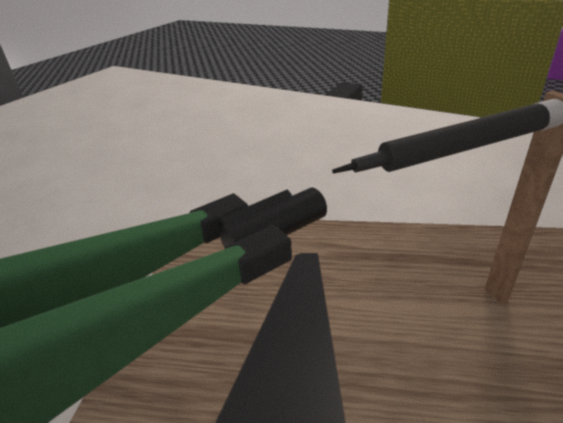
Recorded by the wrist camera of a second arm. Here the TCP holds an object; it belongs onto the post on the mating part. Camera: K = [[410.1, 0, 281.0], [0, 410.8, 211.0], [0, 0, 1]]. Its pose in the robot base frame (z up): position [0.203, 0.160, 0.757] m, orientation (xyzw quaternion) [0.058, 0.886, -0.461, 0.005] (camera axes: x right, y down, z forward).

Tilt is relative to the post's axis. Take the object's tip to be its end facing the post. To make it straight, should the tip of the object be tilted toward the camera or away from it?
The tip should be tilted 12° toward the camera.
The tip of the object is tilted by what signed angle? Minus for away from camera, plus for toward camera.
-12°
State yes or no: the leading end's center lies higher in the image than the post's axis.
no
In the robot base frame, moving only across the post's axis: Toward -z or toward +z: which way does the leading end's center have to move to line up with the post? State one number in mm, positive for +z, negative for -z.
-14.0
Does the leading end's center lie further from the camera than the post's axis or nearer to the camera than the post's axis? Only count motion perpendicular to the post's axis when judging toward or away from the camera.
nearer
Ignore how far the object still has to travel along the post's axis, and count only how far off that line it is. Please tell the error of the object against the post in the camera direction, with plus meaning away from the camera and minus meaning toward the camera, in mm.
-36.9 mm
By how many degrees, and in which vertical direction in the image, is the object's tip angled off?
7° up
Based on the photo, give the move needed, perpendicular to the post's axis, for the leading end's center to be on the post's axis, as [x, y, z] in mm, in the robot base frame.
[9.8, -33.7, -14.0]
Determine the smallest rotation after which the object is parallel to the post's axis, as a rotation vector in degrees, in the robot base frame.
[0, 1, -14]
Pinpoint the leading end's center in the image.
(317, 202)
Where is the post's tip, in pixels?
(332, 171)
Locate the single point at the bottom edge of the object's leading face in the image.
(323, 217)
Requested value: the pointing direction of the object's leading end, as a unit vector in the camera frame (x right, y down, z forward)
[0.81, -0.37, 0.46]
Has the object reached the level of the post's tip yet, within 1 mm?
no
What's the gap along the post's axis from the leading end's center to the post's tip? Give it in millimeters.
23.7 mm
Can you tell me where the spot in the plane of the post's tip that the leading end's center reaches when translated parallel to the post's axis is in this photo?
(387, 182)
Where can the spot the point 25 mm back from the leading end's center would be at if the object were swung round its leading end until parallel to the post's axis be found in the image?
(234, 225)
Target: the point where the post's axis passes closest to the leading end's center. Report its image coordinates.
(276, 186)
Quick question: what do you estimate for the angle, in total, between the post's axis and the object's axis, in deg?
14°
